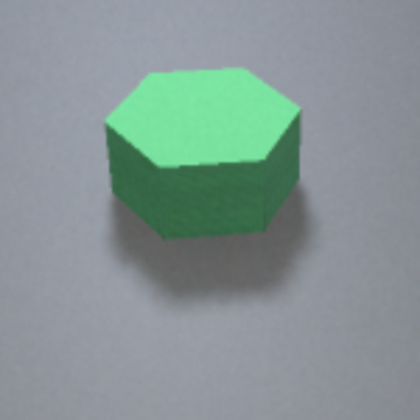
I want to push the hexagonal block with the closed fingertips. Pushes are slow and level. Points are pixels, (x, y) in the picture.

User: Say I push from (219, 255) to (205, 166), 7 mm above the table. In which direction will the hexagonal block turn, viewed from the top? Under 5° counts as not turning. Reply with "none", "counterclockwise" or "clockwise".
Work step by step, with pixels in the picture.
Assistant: In the picture, it goes mostly up.
The center of mass is at (205, 150). Projected to the push's height, it's at (206, 164).
The push's line passes through the center of mass.
Pushing up, through the center of mass, slides it with almost no turn.
Answer: none
